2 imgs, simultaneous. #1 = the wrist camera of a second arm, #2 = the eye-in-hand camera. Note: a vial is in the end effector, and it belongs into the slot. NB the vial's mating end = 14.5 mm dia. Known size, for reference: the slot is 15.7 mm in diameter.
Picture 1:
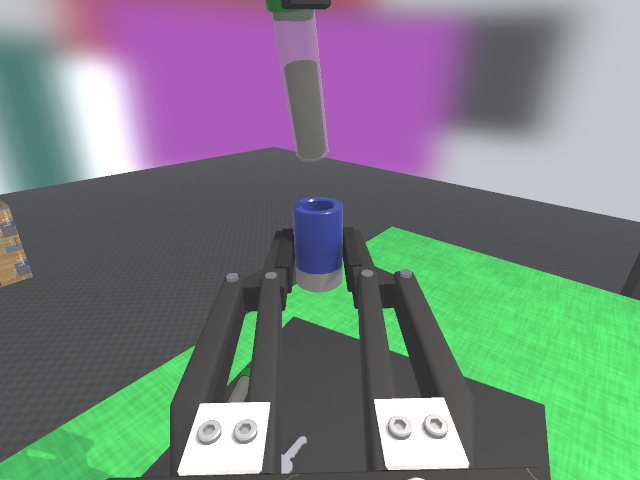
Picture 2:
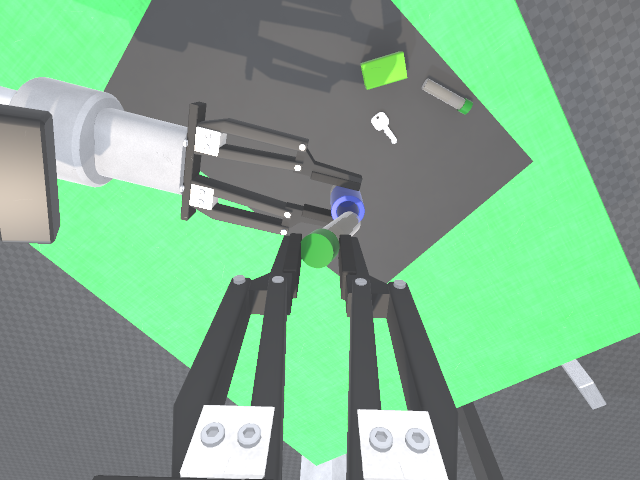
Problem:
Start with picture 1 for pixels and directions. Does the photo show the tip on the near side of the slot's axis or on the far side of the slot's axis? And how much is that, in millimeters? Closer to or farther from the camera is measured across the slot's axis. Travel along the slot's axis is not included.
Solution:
Near side, 0.4 mm
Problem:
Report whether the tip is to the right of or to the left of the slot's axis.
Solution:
Left
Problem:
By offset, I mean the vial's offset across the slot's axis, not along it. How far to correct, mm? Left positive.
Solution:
-1.8 mm
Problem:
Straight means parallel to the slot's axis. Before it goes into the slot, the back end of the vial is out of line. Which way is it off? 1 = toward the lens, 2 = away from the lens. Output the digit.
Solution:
1
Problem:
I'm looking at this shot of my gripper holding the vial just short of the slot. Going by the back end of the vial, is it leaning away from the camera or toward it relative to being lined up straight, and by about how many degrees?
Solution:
Toward the camera, 20°
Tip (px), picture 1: (312, 153)
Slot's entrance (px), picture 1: (317, 204)
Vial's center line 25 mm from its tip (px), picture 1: (304, 99)
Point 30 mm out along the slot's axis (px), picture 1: (316, 140)
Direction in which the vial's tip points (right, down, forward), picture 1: [0.10, 0.71, 0.70]
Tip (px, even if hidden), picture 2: (350, 222)
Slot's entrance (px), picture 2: (347, 211)
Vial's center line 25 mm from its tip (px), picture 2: (339, 230)
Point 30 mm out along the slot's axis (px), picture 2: (350, 228)
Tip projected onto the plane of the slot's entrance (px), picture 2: (348, 209)
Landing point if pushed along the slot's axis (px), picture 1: (313, 205)
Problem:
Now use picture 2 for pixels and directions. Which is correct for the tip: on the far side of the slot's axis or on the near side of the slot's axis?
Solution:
Near side
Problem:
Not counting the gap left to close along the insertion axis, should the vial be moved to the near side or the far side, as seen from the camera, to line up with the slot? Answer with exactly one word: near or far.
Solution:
far
